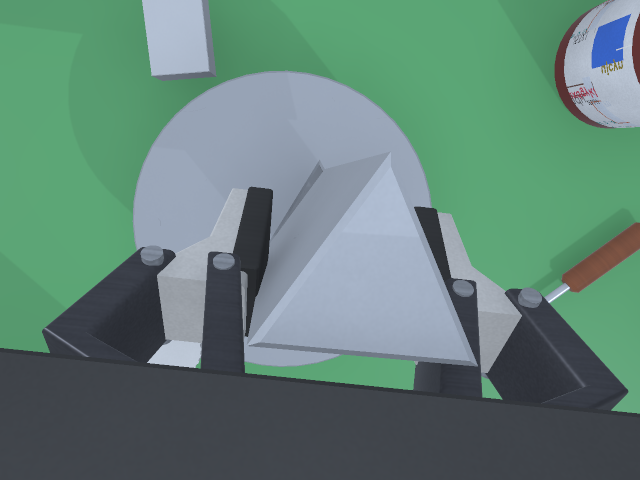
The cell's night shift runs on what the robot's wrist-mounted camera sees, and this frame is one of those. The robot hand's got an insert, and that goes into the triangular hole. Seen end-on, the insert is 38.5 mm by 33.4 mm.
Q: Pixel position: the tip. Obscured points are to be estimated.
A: [317, 227]

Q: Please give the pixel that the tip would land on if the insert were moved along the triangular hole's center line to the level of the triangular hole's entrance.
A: [317, 225]

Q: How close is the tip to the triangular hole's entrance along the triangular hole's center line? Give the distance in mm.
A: Unclear when looking along the axis: about 1 to 21 mm. A look from the side would help.

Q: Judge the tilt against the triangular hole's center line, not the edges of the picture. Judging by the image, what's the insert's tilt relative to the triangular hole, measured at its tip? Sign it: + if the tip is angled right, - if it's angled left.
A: -3°

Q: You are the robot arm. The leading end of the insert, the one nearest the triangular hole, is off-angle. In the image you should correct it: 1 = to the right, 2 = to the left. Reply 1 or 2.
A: 1

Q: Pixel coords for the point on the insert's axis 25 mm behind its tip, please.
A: [323, 233]

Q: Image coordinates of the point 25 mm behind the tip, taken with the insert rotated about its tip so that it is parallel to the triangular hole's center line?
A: [319, 238]

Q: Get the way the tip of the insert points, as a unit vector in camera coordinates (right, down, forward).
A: [-0.08, -0.10, 0.99]

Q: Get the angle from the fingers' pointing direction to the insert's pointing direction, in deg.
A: 36

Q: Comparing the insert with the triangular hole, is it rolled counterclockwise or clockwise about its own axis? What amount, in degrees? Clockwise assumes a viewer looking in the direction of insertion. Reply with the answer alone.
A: 5 degrees clockwise

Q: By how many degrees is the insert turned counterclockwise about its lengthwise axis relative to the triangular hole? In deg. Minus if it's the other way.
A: -5

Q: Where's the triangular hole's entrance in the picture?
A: [317, 225]

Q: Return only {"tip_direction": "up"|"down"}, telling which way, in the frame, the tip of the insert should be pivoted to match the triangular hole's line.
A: {"tip_direction": "up"}

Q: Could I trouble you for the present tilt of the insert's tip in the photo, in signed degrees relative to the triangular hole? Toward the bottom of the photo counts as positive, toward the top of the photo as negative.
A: +4°

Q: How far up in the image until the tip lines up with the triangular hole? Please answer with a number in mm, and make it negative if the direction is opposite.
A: 0
